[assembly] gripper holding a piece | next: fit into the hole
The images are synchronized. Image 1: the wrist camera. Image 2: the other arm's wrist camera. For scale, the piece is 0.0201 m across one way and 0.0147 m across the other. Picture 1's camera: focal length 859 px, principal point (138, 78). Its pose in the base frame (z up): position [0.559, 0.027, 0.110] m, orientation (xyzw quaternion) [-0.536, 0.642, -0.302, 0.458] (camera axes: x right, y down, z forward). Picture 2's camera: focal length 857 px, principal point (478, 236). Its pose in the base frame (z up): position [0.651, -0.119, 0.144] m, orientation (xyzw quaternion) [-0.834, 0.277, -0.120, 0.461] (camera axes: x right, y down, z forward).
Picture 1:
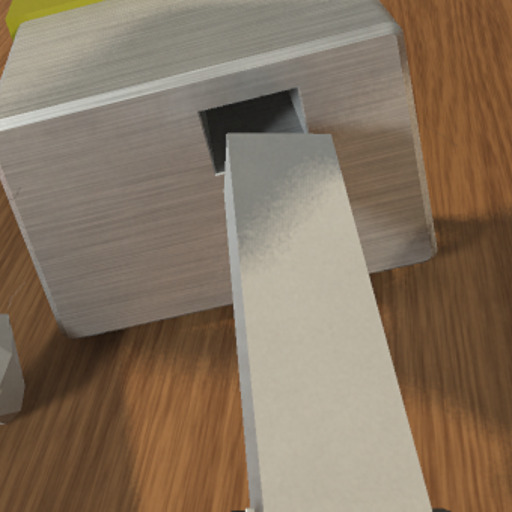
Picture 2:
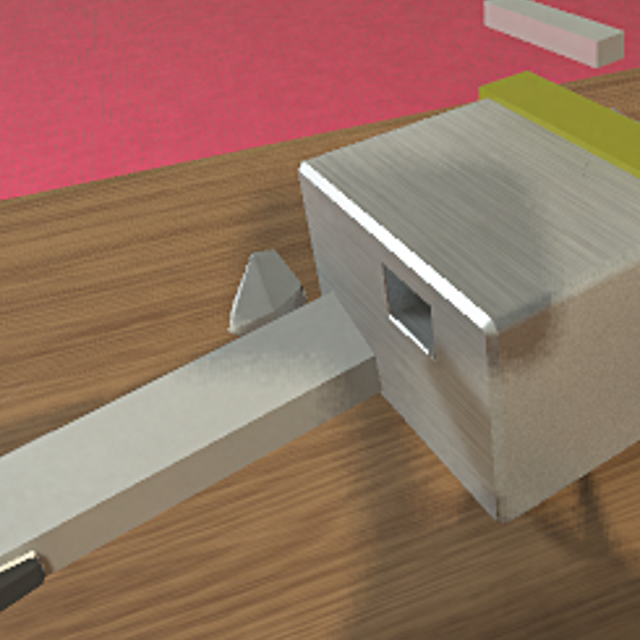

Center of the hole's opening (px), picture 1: (256, 132)
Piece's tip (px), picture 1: (276, 163)
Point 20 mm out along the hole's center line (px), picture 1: (269, 180)
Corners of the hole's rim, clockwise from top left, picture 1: (199, 112), (297, 88), (311, 151), (216, 174)
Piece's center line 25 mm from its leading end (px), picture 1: (291, 251)
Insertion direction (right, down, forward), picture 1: [-0.01, -0.41, 0.91]
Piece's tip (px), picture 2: (357, 340)
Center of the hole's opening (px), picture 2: (408, 311)
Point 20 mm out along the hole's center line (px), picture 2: (332, 346)
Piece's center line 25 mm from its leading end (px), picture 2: (255, 394)
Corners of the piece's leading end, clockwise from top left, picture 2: (332, 291), (375, 355), (382, 390), (342, 328)
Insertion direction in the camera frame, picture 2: [0.82, -0.35, 0.46]
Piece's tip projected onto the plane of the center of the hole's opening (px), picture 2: (413, 315)
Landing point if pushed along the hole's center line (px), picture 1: (265, 129)
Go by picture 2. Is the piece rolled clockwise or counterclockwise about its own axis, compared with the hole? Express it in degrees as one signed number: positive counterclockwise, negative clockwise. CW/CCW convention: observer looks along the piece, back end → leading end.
-15
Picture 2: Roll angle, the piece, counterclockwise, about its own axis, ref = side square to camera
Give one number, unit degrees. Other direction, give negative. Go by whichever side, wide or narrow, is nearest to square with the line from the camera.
+33
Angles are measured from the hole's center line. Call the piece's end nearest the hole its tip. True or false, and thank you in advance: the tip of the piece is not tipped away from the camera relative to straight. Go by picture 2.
True
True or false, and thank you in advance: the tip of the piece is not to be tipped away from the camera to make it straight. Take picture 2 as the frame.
False
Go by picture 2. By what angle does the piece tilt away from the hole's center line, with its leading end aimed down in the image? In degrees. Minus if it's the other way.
-3
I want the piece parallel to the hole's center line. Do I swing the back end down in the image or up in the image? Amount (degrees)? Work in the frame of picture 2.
3 degrees up
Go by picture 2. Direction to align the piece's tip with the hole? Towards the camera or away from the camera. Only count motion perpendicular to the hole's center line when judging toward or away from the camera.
Away
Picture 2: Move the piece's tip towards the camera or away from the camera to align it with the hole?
Away
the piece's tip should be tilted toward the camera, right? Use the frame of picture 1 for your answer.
no
